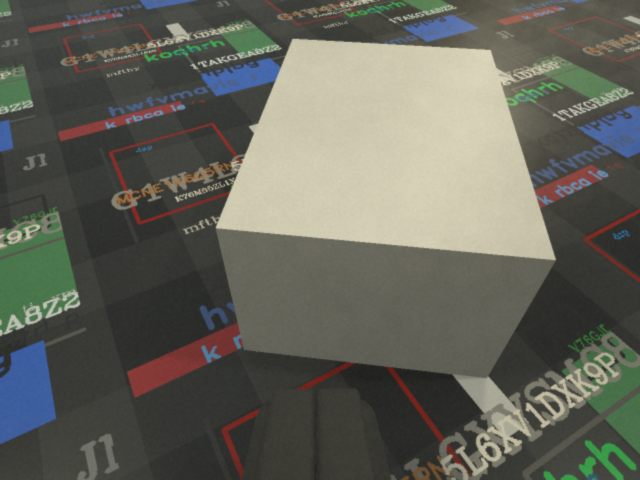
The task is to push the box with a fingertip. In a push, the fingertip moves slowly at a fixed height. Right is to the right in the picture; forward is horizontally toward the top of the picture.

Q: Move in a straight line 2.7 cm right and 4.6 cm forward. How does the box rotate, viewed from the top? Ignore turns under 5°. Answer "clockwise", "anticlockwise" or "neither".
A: anticlockwise

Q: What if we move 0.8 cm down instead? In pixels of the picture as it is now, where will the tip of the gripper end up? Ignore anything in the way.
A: (316, 455)

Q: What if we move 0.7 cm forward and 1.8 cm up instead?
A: (315, 371)

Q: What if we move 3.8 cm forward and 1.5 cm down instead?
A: (316, 329)
